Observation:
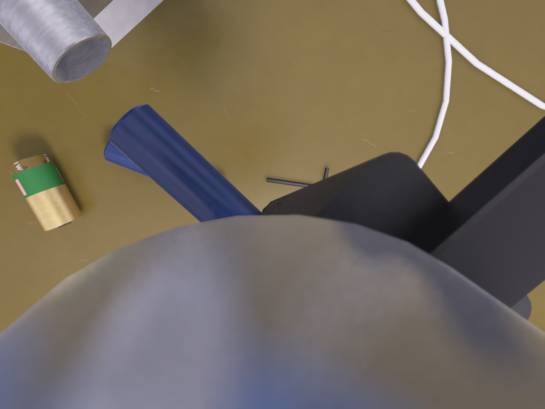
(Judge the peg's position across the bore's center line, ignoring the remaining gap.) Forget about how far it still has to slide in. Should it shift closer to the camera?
No
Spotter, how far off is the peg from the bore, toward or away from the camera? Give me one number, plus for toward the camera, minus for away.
+1.0 mm
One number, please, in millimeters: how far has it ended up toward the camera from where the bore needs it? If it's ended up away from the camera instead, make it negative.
+1.0 mm
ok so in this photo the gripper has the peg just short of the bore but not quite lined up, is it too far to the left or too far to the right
too far to the left
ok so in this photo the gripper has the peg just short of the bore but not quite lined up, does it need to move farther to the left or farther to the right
farther to the right
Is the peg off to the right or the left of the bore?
It's off to the left.
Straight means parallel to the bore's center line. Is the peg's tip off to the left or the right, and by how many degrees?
The left, 6°
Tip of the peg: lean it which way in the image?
Right
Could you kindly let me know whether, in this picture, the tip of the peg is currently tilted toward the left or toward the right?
The tip is tilted toward the left.
